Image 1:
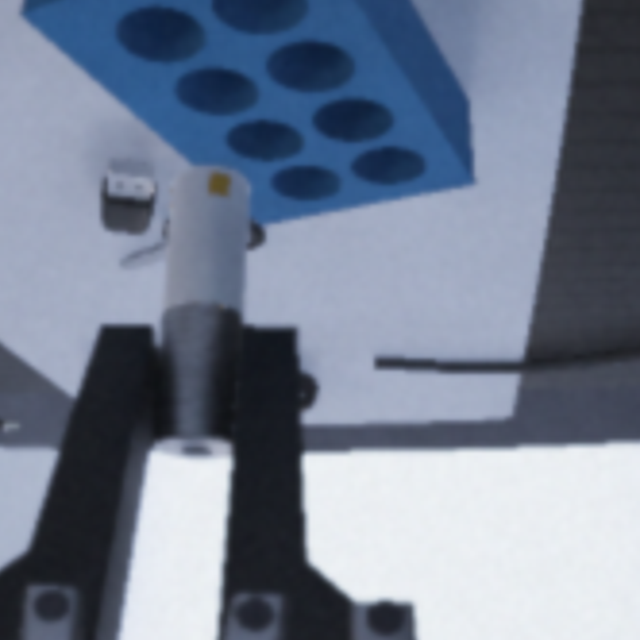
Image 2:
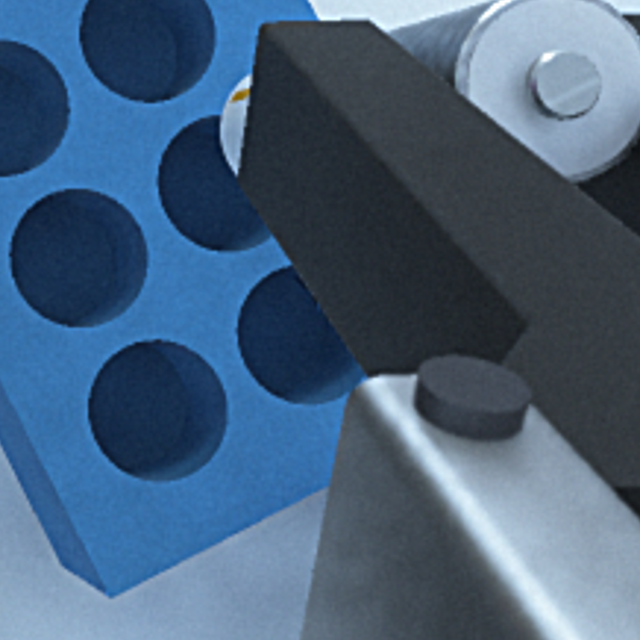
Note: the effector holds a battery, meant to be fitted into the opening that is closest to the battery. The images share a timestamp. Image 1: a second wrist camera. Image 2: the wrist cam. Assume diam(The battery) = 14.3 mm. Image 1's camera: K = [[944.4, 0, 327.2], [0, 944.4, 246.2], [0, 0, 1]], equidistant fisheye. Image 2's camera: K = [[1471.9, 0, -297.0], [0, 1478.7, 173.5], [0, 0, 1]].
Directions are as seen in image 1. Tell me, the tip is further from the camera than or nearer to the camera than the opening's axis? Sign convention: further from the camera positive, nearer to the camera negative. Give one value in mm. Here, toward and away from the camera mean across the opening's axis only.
3.8
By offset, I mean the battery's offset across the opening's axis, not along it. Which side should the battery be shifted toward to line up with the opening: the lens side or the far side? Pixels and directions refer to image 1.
the lens side
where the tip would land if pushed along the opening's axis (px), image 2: (225, 150)
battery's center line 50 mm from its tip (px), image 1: (196, 450)
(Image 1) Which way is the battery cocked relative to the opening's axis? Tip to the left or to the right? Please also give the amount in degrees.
left, 1°
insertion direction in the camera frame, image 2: [-0.01, 0.10, 1.00]
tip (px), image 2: (286, 131)
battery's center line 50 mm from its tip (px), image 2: (557, 85)
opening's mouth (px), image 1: (216, 92)
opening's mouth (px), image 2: (226, 183)
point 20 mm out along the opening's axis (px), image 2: (296, 165)
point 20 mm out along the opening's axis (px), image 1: (209, 185)
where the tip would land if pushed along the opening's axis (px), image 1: (217, 103)
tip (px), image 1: (211, 184)
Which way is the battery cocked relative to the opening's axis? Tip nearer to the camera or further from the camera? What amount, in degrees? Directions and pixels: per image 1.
further, 4°
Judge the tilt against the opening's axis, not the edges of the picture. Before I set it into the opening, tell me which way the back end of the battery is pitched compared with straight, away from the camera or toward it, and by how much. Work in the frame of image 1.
Toward the camera by 4°
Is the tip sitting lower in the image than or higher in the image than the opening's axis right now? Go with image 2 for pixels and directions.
higher
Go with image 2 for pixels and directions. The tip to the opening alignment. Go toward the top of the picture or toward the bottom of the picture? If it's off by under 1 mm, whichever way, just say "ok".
down
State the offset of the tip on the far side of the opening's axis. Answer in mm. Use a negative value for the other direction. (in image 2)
1.1
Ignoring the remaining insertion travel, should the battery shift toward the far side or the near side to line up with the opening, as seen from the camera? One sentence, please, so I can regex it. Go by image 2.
It should shift toward the near side.
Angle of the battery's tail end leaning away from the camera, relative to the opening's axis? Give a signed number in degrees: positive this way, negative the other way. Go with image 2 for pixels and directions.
-2
